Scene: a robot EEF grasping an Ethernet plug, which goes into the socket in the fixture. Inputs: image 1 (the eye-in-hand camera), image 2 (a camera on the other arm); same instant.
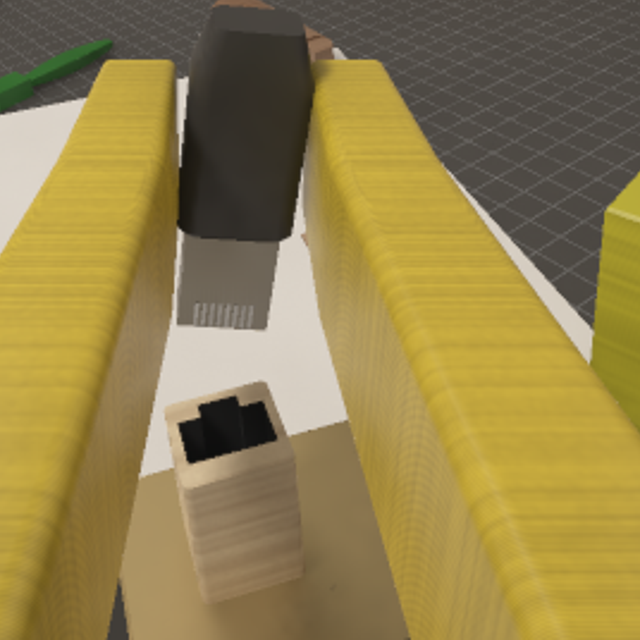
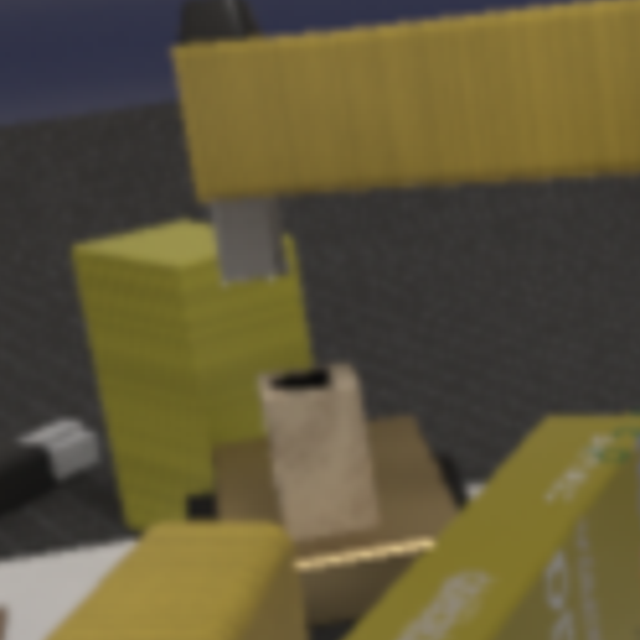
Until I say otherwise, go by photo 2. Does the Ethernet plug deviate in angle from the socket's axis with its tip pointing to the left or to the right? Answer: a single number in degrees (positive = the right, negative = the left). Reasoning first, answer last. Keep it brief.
Tip at (261, 278)
30 mm back along its center line: (228, 78)
If it were straight, that would be at (228, 78)
The difference has a component of 0.1 px to the left
At about 6.9 px/mm, that's 0.1 / 6.9 = 0.0 mm
Its upper end leans asin(0.0 / 30) = 0° that way
Final answer: 0

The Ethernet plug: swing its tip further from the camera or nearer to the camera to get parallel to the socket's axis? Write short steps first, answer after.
If it were straight, the Ethernet plug would be seen about 78° from end-on
It's seen about 90° from end-on
Its upper end leans 90 - 78 = 12° further from the camera, so its tip points nearer to the camera
Final answer: further

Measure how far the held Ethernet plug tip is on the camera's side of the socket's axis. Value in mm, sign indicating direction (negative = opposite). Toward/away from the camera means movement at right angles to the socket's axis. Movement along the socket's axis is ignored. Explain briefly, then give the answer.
Photo 2: tip at (261, 278), socket at (307, 380)
Photo 1: tip at (220, 312), socket at (226, 431)
Let g be the gap along the axis, d the offset away from photo 2's camera, and s the offset to the right in photo 2
s ≈ -4.3 mm
In photo 2 it looks 16.4 mm out along the axis: 0.97 g + 0.26 d = 16.4
In photo 1 it looks 1.3 mm across the axis (right is positive): 0.99 d + 0.11 s = 1.3
Solving: g = 16.4 mm, d = 1.8 mm
Final answer: -1.8

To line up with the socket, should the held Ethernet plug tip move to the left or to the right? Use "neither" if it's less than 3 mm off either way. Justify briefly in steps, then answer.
Tip at (261, 278), socket at (307, 380)
Gap along the axis ≈ 16.5 mm
Pushed straight in, it lands at (279, 381)
Its miss has a component of 28.4 px to the left
Scale that way ≈ 6.55 px/mm
Offset = 28.4 / 6.55 = 4.3 mm
Final answer: right

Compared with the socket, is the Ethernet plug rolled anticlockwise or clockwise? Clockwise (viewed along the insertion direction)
clockwise
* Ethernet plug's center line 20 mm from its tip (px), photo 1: (237, 181)
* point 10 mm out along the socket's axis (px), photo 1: (219, 376)
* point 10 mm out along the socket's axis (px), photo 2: (297, 318)
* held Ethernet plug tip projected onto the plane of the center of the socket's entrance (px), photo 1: (232, 404)

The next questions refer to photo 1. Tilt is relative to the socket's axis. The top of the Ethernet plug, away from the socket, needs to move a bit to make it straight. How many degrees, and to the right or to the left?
12° to the left

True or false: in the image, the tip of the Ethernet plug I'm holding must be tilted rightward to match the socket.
True
